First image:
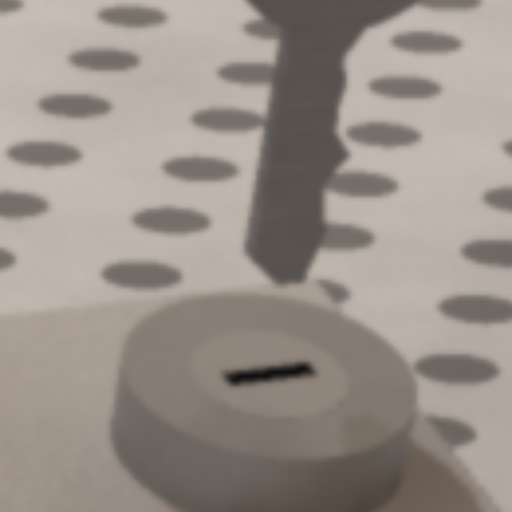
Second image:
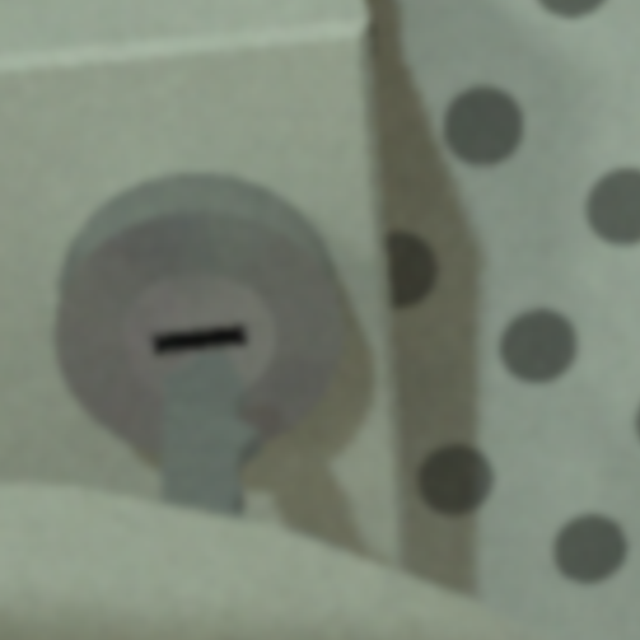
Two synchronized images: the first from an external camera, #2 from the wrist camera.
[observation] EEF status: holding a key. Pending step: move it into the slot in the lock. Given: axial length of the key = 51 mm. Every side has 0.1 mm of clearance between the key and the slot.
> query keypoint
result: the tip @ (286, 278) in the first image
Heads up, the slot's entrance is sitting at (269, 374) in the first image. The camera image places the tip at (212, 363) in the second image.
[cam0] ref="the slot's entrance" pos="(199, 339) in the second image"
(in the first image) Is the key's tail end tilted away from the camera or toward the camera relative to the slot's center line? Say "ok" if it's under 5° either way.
ok

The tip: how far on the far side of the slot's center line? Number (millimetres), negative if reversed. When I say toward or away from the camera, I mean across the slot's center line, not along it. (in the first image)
3
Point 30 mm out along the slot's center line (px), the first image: (317, 100)
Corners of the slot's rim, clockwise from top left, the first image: (220, 373), (308, 362), (318, 375), (230, 386)
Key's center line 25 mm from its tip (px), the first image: (326, 47)
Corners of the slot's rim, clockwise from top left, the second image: (151, 334), (244, 324), (247, 344), (154, 354)
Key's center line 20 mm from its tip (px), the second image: (216, 489)
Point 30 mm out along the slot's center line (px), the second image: (202, 523)
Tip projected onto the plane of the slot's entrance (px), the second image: (211, 315)
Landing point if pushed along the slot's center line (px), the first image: (272, 357)

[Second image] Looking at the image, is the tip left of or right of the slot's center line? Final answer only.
Right

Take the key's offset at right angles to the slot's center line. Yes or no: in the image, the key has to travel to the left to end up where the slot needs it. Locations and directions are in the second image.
Yes
